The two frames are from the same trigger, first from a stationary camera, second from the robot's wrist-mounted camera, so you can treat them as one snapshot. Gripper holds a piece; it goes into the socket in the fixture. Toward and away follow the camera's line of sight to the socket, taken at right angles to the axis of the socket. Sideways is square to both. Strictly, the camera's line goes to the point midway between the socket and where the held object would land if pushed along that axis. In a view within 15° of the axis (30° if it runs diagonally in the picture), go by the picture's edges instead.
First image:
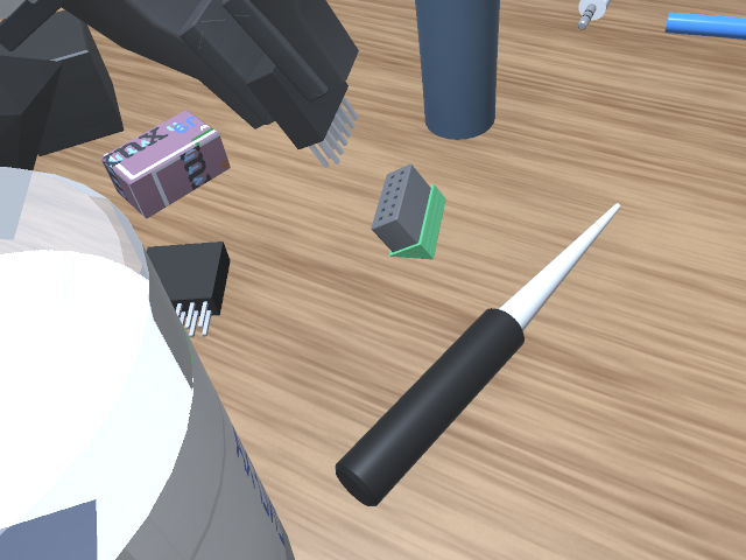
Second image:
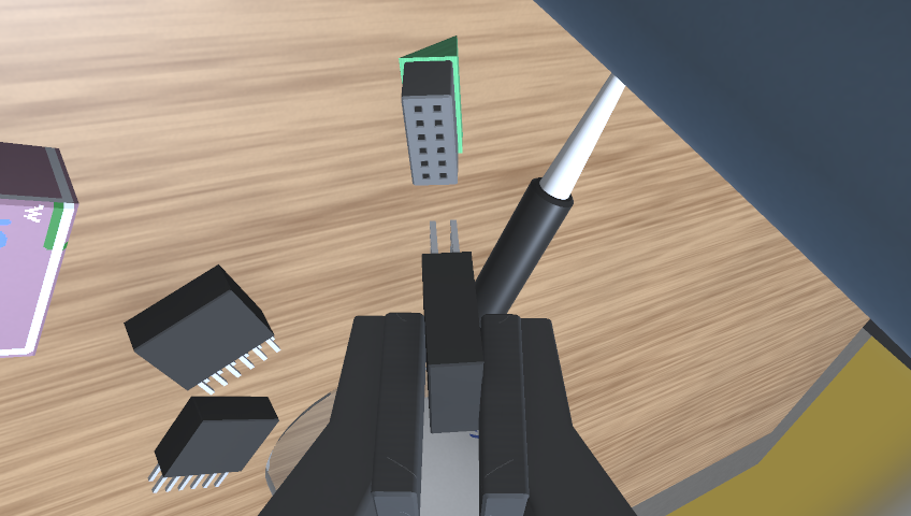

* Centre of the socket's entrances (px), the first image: [391, 195]
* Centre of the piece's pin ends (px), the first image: [342, 141]
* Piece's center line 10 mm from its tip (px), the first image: [320, 112]
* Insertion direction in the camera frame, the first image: [0.59, 0.61, 0.52]
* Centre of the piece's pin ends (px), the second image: [443, 254]
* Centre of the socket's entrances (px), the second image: [430, 144]
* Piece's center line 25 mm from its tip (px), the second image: [453, 378]
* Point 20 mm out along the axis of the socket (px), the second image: [427, 222]
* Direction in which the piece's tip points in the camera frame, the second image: [-0.07, -0.78, 0.62]
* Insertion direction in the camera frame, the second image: [0.01, -0.78, 0.62]
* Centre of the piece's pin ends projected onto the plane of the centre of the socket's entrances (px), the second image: [445, 161]
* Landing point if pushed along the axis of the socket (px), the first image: [395, 203]

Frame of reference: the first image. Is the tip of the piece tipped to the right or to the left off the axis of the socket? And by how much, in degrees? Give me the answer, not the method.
Left, 4°

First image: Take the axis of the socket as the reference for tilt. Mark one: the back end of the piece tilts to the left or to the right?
right

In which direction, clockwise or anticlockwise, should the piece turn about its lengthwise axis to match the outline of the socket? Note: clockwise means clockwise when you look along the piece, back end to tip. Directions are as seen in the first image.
Anticlockwise

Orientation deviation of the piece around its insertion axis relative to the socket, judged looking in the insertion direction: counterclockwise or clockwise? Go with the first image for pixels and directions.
clockwise

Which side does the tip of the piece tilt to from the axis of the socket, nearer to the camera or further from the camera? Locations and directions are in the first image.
Further

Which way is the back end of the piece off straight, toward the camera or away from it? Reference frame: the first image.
Toward the camera, by 3°.

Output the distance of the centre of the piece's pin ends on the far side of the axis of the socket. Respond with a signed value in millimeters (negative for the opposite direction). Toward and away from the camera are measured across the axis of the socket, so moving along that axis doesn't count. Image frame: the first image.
-5.3

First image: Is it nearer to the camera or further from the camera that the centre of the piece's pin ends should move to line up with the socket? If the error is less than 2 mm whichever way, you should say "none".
Further
